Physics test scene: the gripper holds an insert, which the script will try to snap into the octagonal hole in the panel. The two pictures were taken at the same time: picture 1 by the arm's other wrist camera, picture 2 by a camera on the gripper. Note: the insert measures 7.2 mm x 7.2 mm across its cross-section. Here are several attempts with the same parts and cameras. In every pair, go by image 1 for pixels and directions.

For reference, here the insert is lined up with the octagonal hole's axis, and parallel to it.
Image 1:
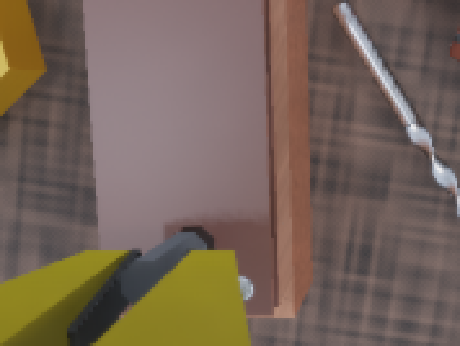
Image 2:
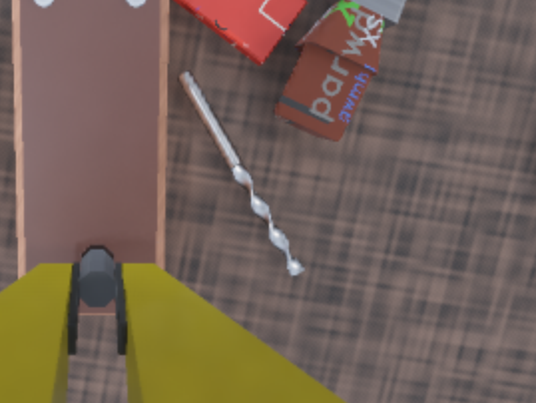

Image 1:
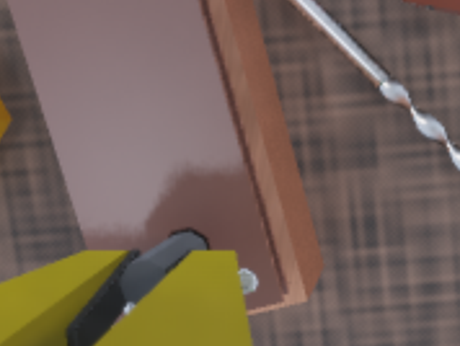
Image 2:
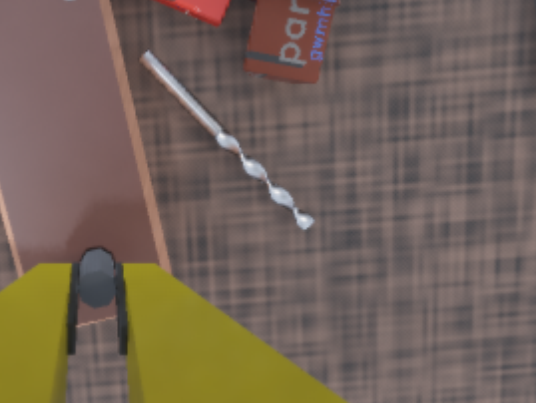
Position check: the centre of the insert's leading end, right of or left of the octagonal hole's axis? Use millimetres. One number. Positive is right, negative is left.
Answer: 0.0
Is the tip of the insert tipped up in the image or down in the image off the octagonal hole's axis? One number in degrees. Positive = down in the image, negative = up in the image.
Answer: 0
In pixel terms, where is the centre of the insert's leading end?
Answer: [187, 252]
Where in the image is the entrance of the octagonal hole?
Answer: [187, 251]

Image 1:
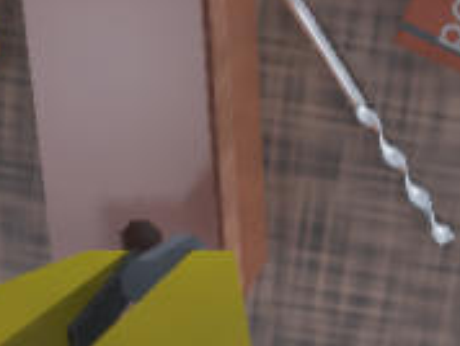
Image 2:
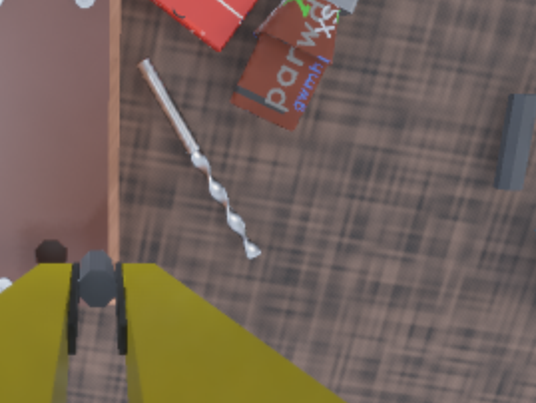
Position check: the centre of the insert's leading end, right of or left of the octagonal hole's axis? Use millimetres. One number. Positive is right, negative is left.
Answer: 11.1
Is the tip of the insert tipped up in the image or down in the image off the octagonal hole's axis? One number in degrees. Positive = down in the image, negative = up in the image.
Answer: 6
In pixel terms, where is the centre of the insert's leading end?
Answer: [186, 253]
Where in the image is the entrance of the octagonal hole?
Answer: [141, 240]

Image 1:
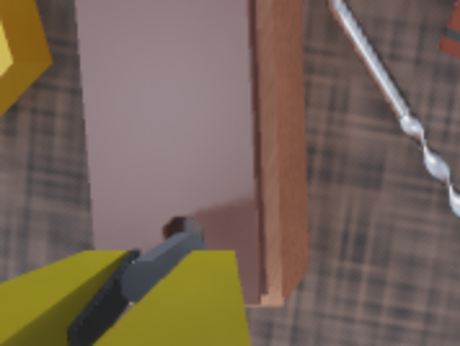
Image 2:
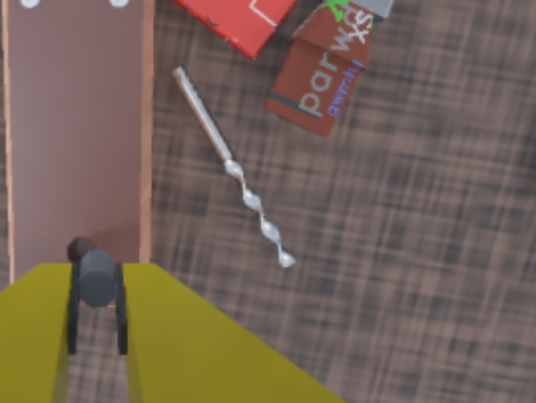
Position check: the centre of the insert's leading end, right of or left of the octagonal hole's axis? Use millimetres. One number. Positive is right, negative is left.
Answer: 4.1
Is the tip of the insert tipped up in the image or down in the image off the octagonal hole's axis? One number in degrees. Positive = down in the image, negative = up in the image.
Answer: 1
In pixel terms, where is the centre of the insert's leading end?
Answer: [187, 252]
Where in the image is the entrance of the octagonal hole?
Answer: [183, 237]

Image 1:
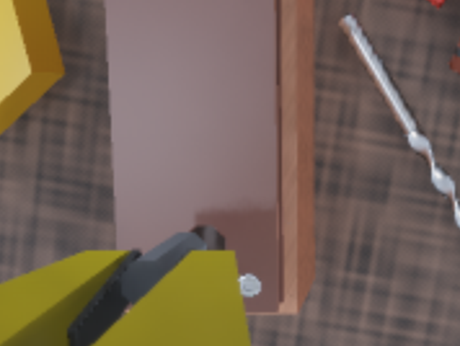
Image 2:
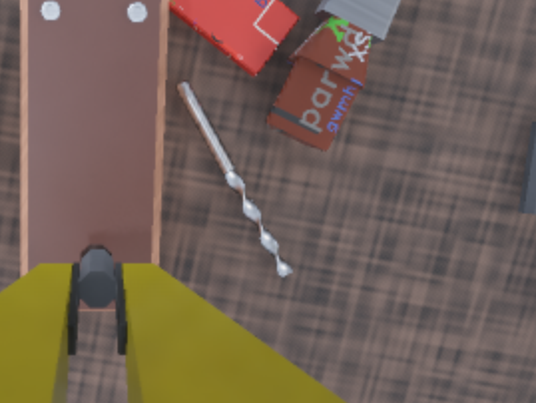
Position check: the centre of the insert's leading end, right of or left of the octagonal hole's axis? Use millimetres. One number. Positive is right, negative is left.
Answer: 0.3
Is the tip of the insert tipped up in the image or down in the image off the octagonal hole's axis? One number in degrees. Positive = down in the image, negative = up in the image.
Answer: 0
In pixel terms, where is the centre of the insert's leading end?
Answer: [187, 252]
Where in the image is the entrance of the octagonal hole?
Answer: [205, 246]
